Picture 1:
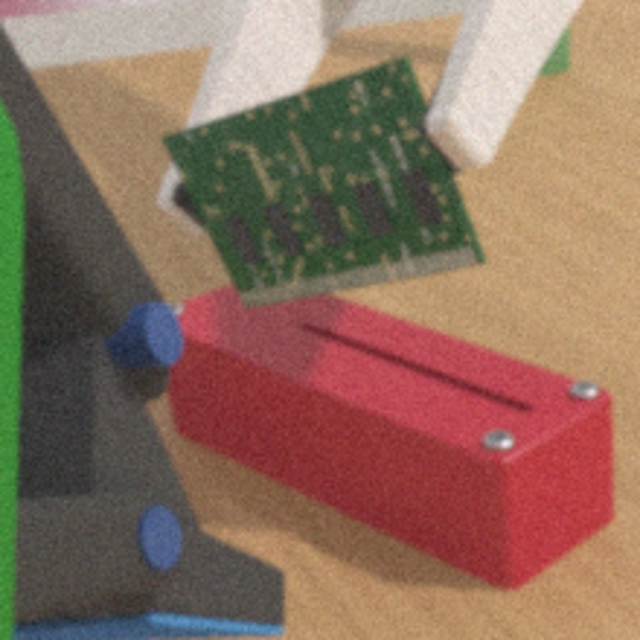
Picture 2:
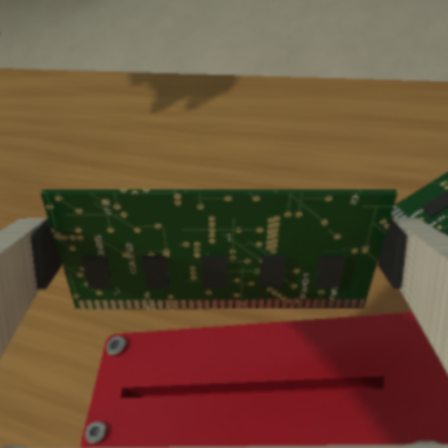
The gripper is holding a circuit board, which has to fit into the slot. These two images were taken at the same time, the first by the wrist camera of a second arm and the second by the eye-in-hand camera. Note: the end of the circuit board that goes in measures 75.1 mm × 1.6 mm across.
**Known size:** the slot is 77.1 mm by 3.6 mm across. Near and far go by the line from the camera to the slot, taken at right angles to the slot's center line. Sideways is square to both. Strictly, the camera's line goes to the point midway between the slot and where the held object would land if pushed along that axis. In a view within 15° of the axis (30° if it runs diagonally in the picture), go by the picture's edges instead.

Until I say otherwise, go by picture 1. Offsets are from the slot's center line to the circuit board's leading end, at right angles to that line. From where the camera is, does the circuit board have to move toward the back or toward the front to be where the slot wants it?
back
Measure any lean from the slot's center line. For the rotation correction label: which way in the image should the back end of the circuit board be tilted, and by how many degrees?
Right, 16°
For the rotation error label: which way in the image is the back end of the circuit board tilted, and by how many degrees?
Left, 16°
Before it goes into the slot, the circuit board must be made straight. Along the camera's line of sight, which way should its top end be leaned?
Toward the camera
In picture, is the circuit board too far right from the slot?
No
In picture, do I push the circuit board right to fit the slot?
Yes
